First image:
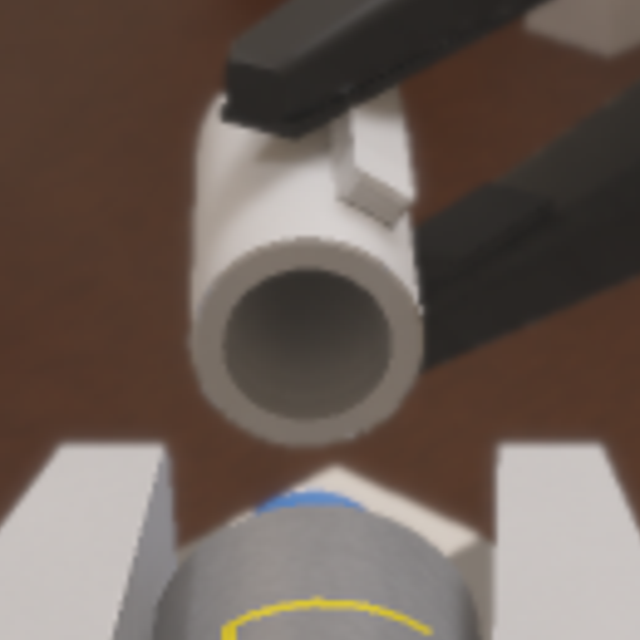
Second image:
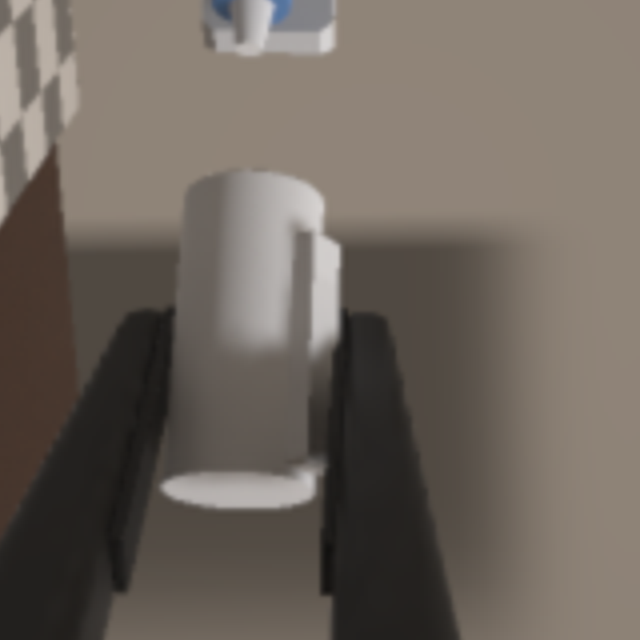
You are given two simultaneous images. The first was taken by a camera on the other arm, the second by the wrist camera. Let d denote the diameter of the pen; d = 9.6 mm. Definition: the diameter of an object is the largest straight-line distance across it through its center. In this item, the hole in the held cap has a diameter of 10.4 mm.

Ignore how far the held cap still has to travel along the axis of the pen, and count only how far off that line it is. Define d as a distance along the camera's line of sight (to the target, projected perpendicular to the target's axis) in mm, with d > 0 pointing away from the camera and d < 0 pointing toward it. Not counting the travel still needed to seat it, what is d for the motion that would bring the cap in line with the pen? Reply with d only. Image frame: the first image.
1.4
